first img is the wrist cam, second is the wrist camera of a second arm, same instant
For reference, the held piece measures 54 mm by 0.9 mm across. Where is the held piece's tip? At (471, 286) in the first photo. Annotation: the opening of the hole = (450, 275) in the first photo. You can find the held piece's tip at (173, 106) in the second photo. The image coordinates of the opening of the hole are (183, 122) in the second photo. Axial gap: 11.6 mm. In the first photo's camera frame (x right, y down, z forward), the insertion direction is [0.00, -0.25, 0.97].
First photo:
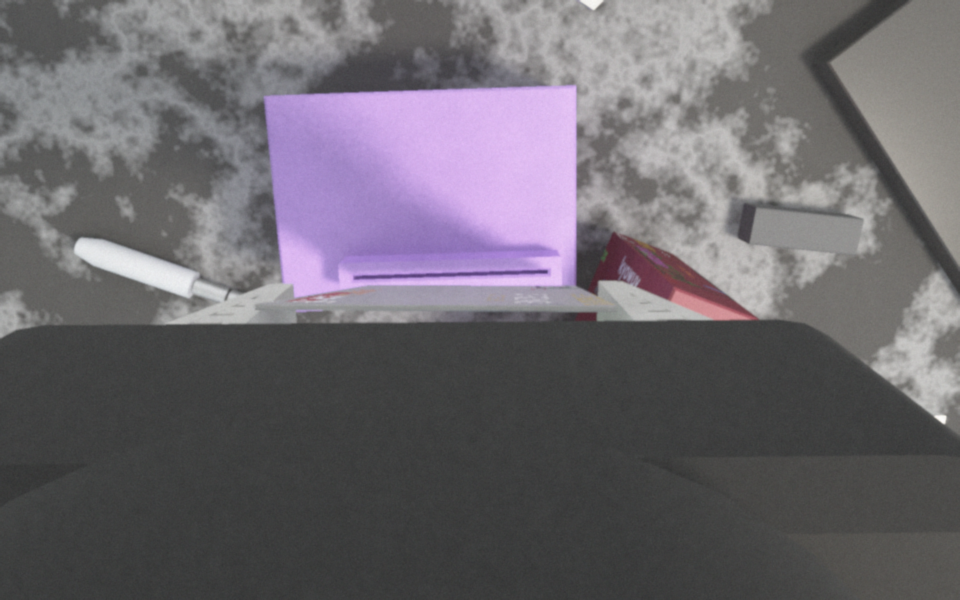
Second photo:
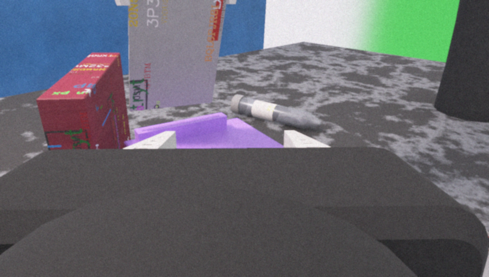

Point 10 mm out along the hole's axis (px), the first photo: (448, 283)
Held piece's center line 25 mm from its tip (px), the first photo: (464, 290)
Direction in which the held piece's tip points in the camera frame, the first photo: [0.05, -0.05, 1.00]
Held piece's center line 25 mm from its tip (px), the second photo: (176, 69)
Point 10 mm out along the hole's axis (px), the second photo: (182, 107)
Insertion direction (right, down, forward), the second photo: [-0.04, 0.90, 0.43]
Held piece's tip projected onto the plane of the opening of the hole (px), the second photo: (174, 123)
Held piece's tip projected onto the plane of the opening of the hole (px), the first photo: (471, 277)
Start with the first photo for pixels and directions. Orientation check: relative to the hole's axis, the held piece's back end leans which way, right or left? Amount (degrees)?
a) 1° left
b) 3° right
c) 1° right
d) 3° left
d
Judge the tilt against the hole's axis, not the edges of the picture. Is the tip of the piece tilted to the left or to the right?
The tip is tilted to the right.
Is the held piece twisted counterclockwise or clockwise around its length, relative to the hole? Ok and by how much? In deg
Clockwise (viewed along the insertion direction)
2° clockwise
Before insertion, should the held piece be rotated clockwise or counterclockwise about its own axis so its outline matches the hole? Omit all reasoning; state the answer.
Counterclockwise
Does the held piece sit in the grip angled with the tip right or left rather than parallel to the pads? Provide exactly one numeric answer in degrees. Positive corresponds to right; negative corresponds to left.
4
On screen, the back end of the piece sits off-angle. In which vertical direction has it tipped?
Up
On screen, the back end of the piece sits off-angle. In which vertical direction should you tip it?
Down
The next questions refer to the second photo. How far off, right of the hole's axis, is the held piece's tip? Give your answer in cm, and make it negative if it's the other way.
-0.58
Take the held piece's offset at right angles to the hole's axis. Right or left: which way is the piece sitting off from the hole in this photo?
left
